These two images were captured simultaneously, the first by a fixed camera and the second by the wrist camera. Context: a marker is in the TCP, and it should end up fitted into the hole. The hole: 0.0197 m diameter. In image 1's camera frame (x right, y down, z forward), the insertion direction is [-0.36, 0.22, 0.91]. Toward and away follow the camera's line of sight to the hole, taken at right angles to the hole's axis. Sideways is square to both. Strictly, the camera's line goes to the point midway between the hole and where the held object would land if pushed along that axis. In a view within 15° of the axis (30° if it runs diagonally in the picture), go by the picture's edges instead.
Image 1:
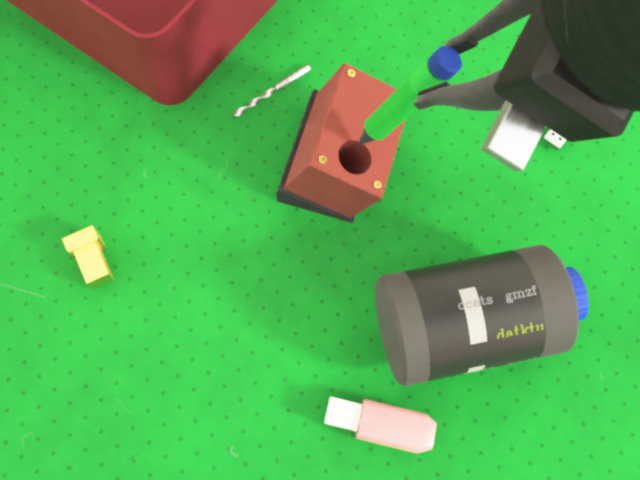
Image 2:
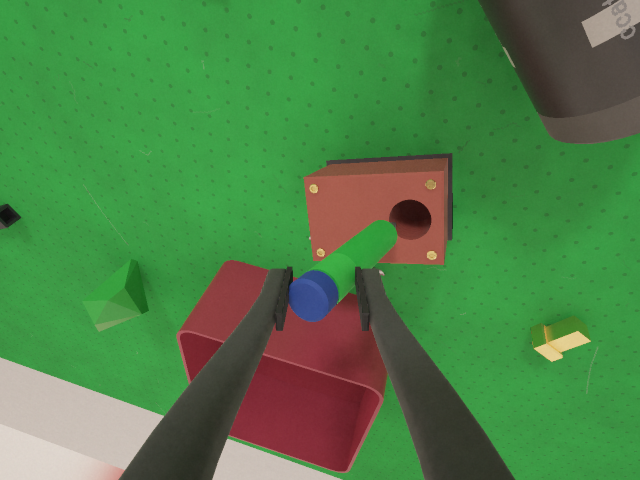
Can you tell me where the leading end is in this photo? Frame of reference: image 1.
(358, 144)

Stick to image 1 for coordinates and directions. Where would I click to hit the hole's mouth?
(355, 157)

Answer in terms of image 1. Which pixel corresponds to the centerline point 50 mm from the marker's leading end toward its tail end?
(407, 98)

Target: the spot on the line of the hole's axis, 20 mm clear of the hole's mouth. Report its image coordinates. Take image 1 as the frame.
(370, 144)

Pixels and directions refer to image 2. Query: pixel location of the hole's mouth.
(409, 220)

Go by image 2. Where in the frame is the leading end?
(394, 223)

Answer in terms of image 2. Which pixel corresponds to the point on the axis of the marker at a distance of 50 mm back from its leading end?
(354, 259)

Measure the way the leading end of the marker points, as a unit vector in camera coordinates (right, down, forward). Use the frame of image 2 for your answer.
[0.44, -0.30, 0.85]

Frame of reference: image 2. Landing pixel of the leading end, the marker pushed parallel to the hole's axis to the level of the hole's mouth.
(395, 222)

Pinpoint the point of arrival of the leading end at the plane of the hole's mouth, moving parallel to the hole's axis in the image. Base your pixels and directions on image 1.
(356, 146)

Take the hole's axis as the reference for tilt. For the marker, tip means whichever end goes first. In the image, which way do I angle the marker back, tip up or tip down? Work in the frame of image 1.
Tip up

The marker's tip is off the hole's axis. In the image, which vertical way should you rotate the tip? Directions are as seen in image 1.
Up

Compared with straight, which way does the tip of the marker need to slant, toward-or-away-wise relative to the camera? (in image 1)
Away from the camera

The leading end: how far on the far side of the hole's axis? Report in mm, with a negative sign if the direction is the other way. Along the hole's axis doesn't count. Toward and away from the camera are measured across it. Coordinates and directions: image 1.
5.3

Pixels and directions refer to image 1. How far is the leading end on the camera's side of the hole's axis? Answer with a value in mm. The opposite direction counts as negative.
-5.3

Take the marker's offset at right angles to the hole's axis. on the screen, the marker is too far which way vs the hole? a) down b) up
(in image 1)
b

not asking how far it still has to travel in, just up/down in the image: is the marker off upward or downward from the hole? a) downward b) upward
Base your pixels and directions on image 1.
b

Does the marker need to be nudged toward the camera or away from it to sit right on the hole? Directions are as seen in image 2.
Toward it

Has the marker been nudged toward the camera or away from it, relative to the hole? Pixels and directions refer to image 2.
Away from it
